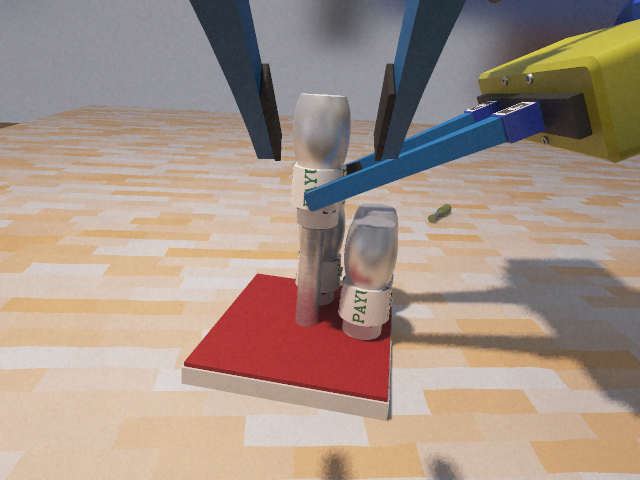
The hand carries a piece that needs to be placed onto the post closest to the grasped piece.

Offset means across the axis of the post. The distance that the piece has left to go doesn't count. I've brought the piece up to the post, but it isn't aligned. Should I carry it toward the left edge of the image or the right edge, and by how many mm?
The left edge, 2 mm

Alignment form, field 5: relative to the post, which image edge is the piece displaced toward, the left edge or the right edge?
Right edge

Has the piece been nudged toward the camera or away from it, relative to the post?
Toward it

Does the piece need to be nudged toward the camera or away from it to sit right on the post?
Away from it
